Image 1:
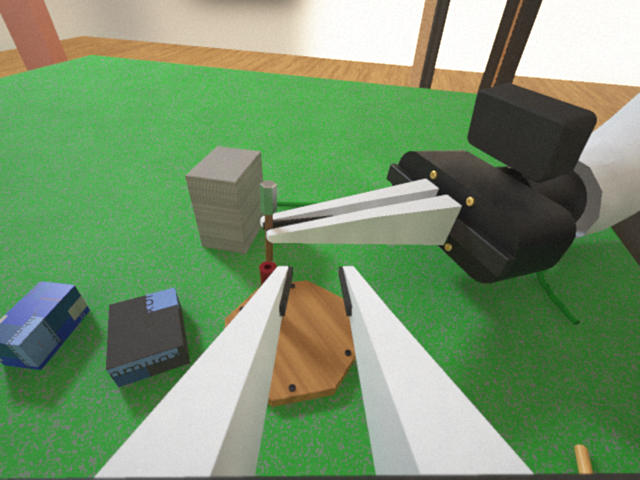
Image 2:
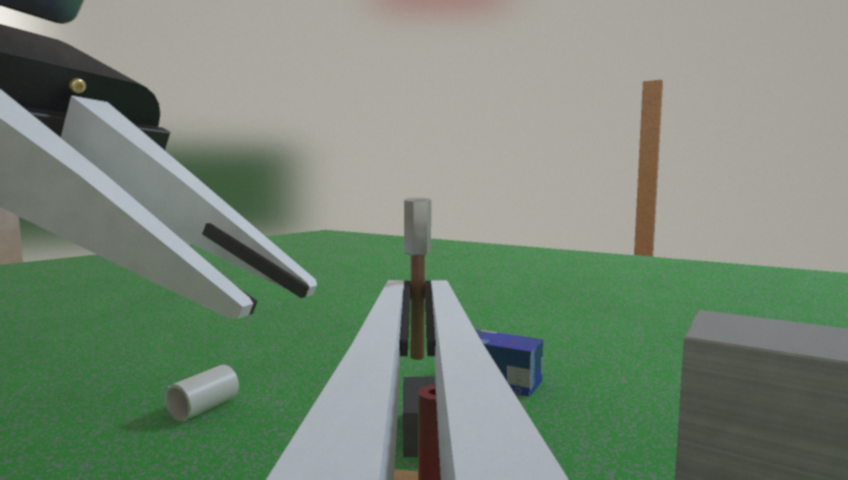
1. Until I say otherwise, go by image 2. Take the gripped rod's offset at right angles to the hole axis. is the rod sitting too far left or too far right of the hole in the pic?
too far left
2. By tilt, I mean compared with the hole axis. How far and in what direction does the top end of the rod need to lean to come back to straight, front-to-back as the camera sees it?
3° away from the camera
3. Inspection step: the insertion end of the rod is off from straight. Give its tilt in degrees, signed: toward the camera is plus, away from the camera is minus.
-3°
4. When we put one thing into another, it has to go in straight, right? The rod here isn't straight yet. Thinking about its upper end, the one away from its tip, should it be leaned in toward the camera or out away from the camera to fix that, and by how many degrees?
Out away from the camera, 3 degrees.
